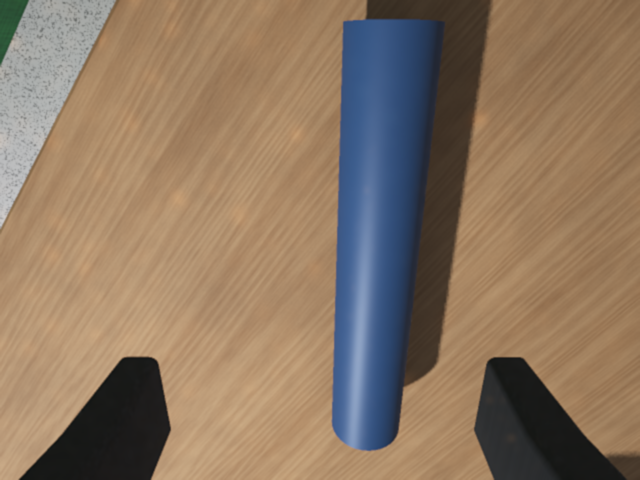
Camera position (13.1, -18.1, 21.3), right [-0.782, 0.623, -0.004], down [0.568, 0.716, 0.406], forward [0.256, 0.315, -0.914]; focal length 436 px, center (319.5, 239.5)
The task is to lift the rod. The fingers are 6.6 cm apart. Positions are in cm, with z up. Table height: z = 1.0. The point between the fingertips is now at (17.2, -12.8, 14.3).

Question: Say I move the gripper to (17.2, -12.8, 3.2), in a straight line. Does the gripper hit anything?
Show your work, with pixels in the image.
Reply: Path of the gripper's tip: (322, 397) to (322, 212)
Height above the table: 13.3 cm to 2.2 cm
After 9.6 cm, a finger hits the rod at (403, 204).
Answer: Yes

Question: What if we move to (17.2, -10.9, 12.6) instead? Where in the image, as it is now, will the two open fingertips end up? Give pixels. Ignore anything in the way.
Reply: (240, 392) and (495, 393)

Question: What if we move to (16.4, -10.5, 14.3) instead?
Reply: (267, 442) and (565, 442)

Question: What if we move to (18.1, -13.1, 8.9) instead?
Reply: (193, 281) and (395, 281)

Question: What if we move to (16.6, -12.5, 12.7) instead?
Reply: (213, 342) and (484, 342)
